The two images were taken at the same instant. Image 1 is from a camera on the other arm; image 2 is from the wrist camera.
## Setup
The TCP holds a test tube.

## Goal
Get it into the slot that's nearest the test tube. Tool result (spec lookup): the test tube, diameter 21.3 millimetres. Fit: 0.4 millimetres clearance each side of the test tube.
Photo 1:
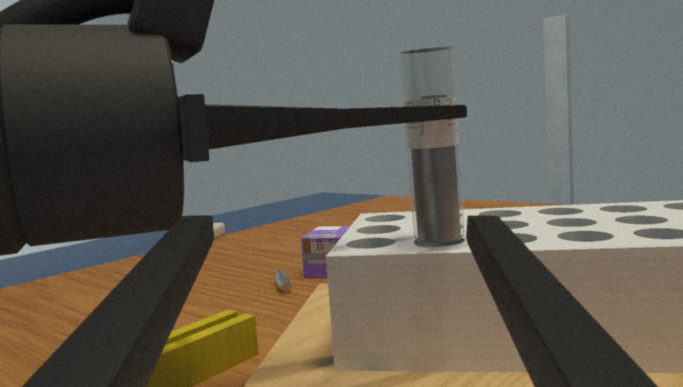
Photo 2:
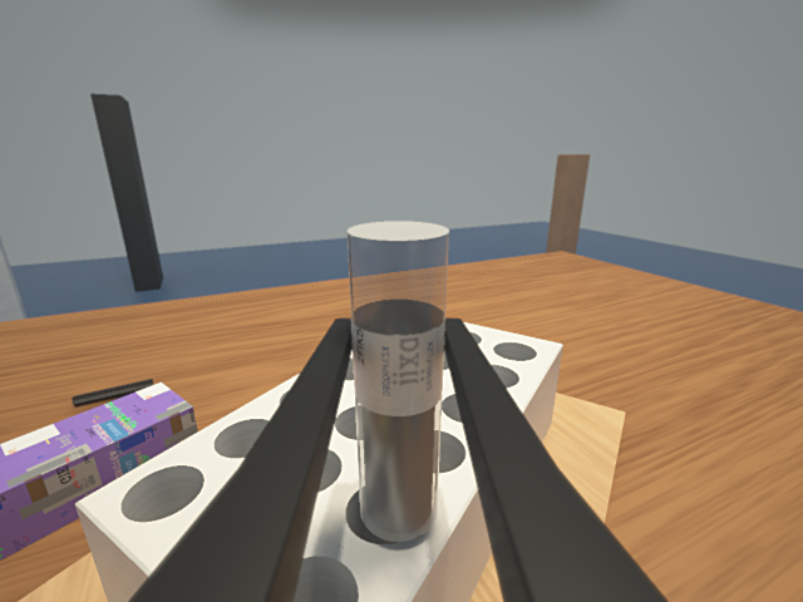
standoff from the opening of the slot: 2 mm
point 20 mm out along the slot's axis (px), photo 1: [436, 194]
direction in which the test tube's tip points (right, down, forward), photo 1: [0.09, 0.99, 0.13]
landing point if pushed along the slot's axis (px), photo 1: [439, 243]
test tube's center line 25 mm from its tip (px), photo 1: [435, 179]
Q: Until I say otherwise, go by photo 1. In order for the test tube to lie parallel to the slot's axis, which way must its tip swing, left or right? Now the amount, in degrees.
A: left, 1 deg
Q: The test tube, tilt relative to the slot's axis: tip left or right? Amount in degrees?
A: right, 1 deg
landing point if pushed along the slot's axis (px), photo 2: [398, 516]
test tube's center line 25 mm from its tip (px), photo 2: [398, 436]
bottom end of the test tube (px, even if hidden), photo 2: [398, 510]
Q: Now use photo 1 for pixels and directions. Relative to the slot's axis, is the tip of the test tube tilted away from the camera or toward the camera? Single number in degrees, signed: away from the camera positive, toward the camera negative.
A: +1
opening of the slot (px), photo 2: [384, 510]
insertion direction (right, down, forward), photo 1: [0.07, 0.99, 0.13]
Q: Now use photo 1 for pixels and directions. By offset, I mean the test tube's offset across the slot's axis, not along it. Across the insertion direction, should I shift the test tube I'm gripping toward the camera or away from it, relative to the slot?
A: I should shift it away from the camera.
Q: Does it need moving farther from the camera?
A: Yes.
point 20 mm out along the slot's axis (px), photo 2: [383, 452]
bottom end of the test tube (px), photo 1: [439, 237]
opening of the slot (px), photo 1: [439, 240]
